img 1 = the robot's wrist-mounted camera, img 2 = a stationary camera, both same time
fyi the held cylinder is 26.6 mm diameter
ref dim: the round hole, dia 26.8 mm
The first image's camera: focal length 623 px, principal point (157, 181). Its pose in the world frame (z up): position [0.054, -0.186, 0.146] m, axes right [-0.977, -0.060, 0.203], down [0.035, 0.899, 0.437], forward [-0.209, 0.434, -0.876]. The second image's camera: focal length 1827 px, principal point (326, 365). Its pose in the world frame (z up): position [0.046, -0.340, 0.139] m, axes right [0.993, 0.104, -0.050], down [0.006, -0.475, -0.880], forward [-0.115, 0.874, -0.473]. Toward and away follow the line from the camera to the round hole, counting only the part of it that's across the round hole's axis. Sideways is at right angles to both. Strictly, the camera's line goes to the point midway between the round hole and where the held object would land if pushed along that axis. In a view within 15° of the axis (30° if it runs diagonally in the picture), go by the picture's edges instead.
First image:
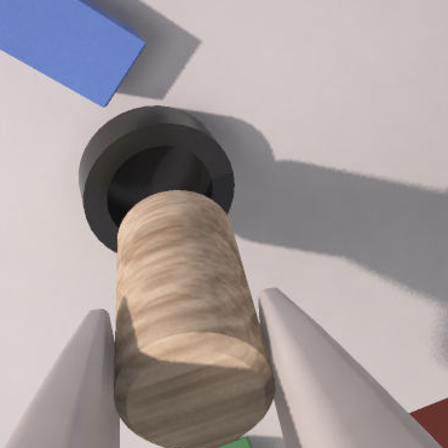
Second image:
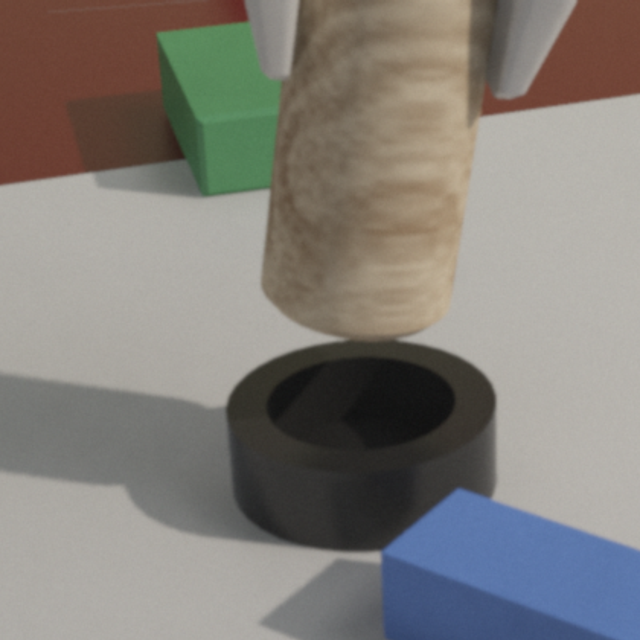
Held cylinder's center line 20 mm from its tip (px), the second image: (371, 170)
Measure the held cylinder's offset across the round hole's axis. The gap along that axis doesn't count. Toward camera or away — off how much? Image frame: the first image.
4 mm away from the camera.
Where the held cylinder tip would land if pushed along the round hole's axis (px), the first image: (162, 208)
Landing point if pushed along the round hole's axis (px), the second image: (357, 388)
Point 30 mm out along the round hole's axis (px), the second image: (351, 205)
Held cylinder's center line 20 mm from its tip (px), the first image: (181, 290)
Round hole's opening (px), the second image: (360, 401)
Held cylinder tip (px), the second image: (353, 304)
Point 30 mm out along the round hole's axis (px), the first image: (190, 262)
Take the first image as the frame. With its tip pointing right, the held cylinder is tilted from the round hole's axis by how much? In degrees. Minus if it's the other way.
9.1
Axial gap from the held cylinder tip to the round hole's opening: 14 mm
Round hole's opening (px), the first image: (160, 195)
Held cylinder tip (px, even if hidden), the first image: (174, 236)
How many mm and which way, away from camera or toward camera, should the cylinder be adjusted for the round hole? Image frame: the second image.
4 mm toward the camera.
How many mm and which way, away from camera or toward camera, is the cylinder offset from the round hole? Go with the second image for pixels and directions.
4 mm away from the camera.
